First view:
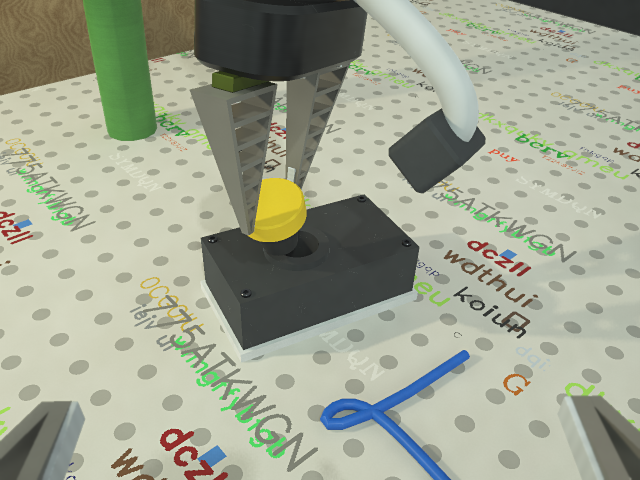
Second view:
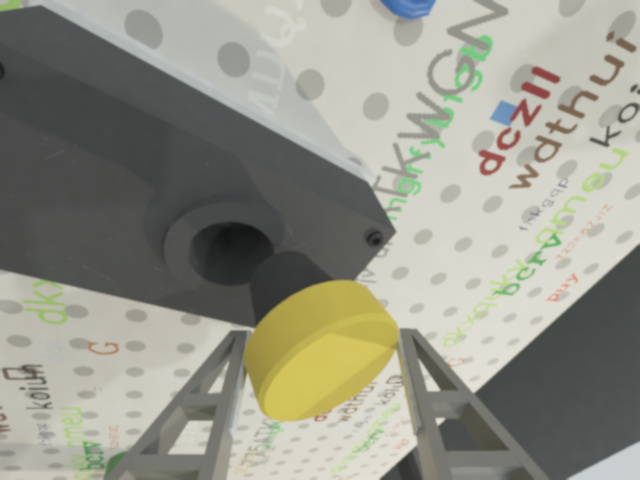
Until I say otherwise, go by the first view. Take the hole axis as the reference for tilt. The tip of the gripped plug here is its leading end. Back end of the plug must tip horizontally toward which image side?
Right
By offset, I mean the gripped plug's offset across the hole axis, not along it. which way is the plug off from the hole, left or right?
left
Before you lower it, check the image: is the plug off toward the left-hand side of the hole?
Yes
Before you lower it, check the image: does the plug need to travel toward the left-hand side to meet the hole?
No
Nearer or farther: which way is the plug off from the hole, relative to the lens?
Nearer
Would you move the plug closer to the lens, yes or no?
No
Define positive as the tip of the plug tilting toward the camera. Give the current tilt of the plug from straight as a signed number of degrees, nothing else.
-14
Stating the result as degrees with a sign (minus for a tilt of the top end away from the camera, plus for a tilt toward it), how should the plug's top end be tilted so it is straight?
-14°
